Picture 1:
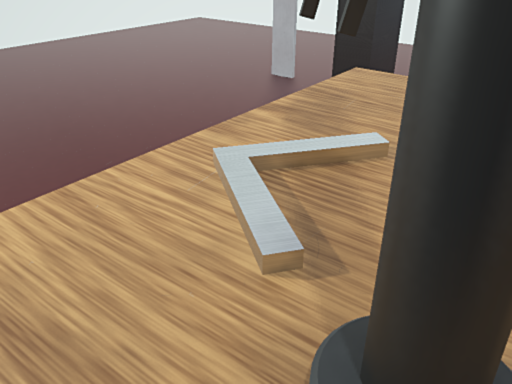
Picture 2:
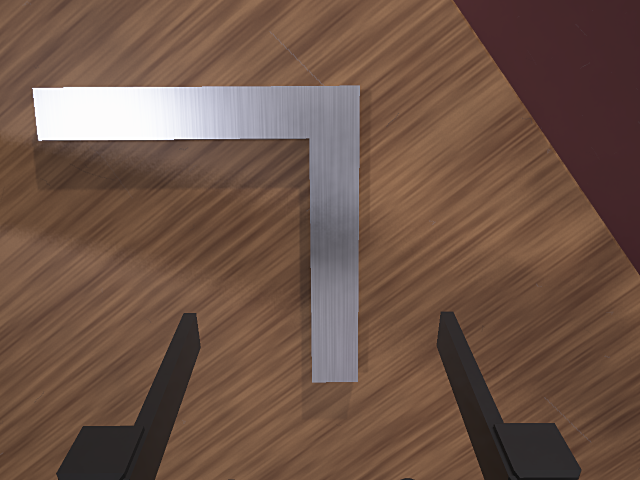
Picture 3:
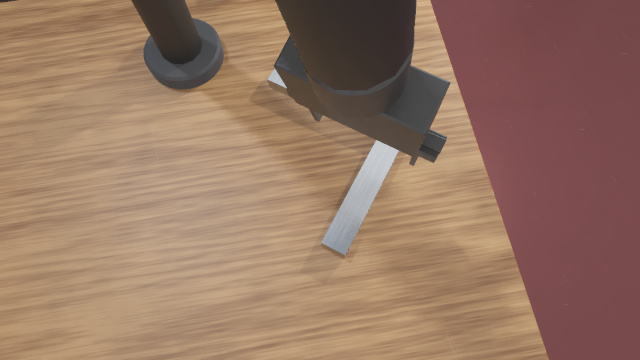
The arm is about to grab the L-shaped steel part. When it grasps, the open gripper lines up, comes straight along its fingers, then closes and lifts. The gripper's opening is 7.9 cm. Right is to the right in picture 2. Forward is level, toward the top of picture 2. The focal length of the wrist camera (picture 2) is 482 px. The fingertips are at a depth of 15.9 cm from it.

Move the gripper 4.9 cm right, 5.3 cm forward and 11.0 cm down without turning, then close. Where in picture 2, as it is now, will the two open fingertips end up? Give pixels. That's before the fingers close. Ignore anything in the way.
(336, 161) and (483, 160)

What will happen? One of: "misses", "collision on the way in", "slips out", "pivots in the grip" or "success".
collision on the way in

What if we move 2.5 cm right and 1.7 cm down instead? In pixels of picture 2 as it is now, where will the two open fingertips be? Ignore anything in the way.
(278, 312) and (494, 310)

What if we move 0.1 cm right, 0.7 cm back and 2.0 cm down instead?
(216, 326) and (428, 325)

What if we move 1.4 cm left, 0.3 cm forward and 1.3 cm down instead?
(166, 309) and (388, 307)

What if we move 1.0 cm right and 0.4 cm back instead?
(231, 341) and (468, 339)

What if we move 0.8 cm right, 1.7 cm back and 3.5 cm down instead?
(242, 338) and (435, 337)
